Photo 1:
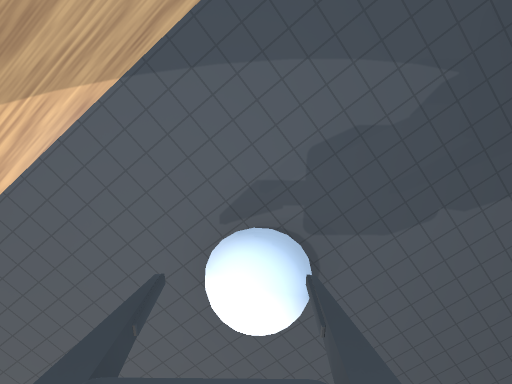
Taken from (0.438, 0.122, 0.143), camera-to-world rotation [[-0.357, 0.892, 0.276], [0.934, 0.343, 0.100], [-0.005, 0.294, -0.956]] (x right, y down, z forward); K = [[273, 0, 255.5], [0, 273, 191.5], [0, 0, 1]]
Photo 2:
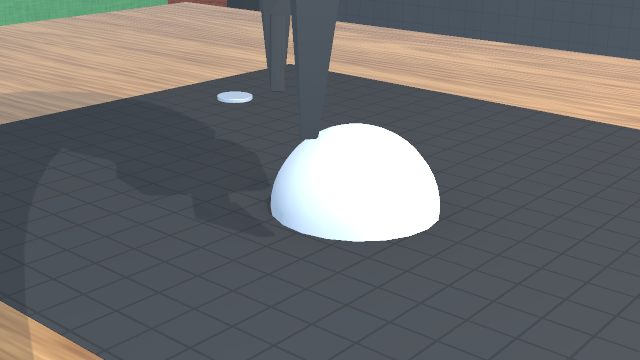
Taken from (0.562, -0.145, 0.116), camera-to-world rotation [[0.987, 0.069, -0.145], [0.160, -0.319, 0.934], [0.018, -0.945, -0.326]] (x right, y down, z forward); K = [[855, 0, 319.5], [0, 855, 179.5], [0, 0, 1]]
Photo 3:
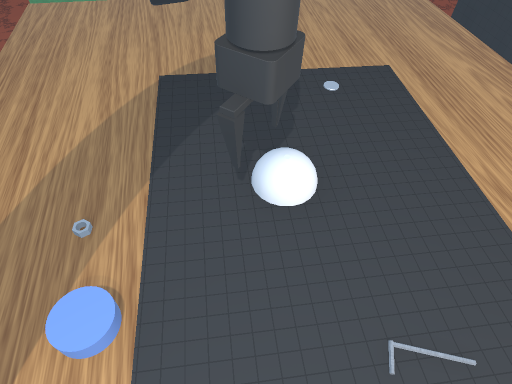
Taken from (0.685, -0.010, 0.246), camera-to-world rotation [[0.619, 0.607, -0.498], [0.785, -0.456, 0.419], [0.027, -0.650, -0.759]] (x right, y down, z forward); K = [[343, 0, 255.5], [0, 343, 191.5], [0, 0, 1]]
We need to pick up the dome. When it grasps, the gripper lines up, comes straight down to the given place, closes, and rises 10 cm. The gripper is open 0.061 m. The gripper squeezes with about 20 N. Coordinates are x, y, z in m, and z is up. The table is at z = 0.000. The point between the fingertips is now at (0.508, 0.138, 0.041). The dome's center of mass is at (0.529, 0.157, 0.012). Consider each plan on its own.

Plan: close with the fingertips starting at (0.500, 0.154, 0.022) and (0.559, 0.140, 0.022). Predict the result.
It slips out of the fingers as they lift.

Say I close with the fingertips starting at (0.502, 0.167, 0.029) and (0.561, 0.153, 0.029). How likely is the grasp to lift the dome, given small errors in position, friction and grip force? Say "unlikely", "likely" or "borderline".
unlikely

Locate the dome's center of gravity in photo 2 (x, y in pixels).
(355, 178)

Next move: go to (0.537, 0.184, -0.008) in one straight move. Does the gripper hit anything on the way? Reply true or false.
true

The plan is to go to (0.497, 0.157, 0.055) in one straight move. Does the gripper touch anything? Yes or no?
No
